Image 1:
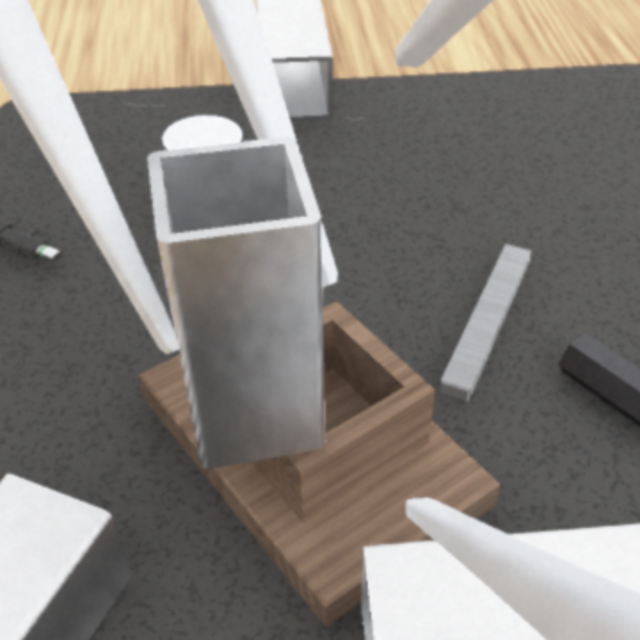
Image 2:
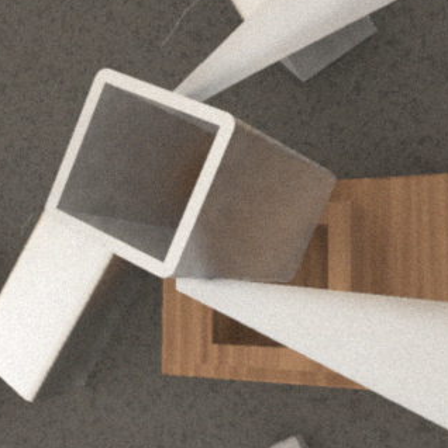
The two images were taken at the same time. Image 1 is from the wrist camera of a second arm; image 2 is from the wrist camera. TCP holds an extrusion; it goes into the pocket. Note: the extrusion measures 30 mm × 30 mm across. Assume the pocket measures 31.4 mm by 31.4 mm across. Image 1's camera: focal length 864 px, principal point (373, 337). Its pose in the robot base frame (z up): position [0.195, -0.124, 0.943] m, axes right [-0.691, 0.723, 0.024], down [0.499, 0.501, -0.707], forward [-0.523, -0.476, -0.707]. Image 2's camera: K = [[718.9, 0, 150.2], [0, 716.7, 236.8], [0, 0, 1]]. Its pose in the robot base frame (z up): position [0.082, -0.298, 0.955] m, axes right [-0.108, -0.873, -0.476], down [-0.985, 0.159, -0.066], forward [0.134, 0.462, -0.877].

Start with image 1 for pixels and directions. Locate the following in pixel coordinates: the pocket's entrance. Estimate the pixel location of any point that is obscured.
(320, 378)
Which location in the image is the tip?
(255, 411)
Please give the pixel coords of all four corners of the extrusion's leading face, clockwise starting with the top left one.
(189, 377), (304, 359), (327, 447), (201, 470)
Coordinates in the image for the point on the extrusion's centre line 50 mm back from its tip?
(238, 255)
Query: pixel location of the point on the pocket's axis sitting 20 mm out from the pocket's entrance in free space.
(318, 323)
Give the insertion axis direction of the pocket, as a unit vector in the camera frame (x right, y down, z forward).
[-0.02, 0.71, 0.71]
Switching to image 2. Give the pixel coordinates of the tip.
(262, 208)
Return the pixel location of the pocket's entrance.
(267, 286)
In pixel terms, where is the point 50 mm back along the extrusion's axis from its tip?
(176, 182)
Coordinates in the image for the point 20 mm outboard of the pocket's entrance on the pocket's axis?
(239, 285)
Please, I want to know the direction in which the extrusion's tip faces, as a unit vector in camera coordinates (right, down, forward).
[0.48, 0.07, 0.88]
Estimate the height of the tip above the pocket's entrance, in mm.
2 mm
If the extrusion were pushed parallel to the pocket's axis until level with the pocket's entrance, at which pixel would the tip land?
(264, 208)
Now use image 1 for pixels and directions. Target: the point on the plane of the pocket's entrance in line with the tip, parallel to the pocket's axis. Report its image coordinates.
(256, 416)
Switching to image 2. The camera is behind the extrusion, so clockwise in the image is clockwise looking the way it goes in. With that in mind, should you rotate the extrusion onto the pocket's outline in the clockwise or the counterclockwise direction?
Rotate it in the counterclockwise direction.
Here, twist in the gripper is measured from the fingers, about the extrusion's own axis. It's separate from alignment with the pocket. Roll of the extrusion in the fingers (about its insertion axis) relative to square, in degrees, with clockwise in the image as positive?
24.6°
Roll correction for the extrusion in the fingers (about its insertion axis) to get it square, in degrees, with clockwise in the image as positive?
-24.6°
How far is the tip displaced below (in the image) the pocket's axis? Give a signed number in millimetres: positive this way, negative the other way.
-20
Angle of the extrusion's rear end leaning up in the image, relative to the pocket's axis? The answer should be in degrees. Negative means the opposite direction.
0.0
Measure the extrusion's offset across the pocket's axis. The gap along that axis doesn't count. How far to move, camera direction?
4 mm toward the camera.
